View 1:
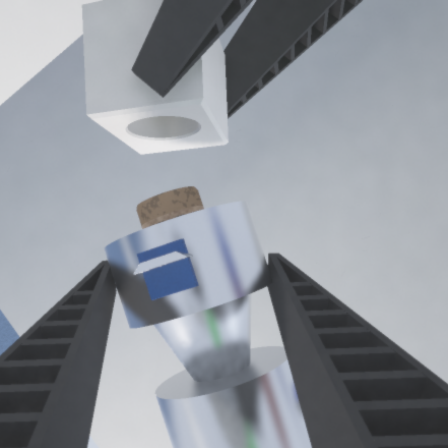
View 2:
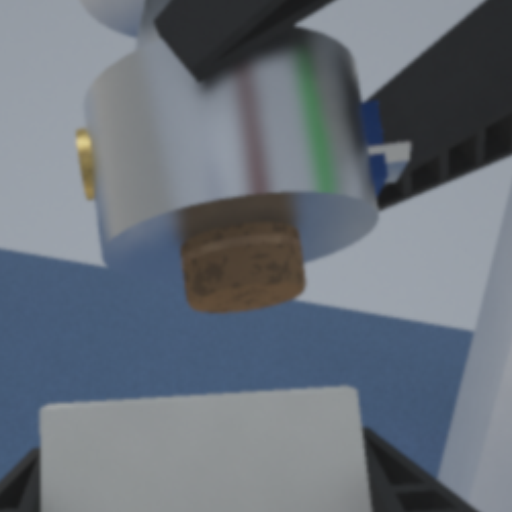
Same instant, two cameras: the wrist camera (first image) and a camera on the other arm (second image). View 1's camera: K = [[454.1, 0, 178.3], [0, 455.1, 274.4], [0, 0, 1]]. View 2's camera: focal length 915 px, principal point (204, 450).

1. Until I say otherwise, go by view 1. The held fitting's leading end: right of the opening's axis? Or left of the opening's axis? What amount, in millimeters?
0 mm
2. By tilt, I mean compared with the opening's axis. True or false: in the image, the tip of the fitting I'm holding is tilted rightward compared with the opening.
False
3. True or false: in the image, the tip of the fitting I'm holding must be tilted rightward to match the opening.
True
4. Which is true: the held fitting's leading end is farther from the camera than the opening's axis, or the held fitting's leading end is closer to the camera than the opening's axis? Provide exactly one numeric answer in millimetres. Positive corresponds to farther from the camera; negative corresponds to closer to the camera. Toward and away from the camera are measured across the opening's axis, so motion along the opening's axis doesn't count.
-6
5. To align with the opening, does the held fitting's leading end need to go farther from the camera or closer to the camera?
farther
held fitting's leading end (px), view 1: (166, 197)
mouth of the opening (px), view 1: (163, 129)
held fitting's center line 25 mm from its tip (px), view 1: (186, 258)
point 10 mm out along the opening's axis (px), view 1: (164, 154)
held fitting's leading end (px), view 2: (247, 298)
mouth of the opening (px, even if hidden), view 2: (228, 431)
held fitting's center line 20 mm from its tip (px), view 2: (234, 205)
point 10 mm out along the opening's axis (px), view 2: (224, 385)
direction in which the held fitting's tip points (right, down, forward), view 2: [0.13, 0.99, -0.07]
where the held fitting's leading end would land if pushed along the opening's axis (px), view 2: (257, 426)
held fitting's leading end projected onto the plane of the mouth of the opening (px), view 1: (163, 124)
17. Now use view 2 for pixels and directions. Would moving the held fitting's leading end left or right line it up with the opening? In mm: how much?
6 mm left
